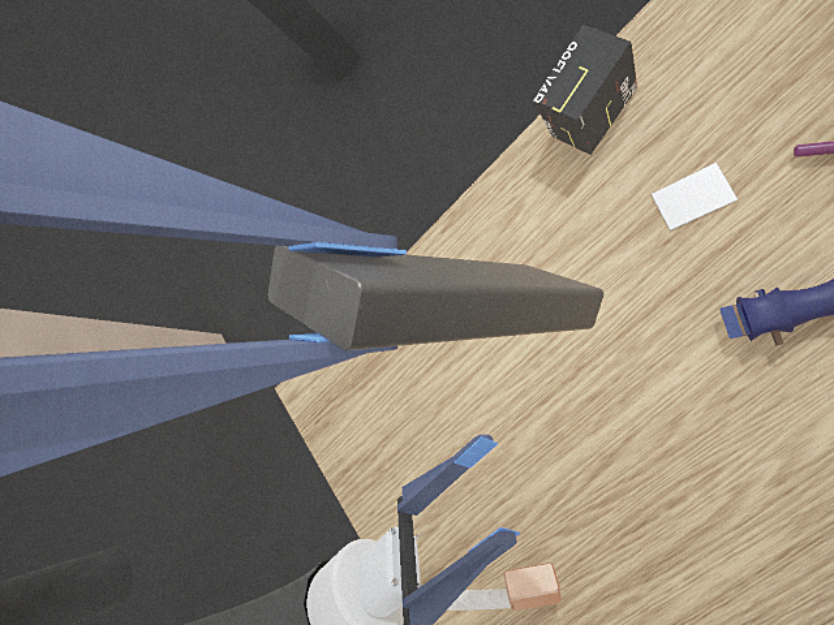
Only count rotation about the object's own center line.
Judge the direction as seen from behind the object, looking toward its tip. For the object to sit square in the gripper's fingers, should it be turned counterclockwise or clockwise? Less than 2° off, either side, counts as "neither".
Counterclockwise

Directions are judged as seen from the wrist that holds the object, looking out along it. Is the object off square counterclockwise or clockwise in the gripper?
Clockwise

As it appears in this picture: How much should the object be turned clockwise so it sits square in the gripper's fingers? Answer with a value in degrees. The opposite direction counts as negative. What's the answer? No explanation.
-17.8
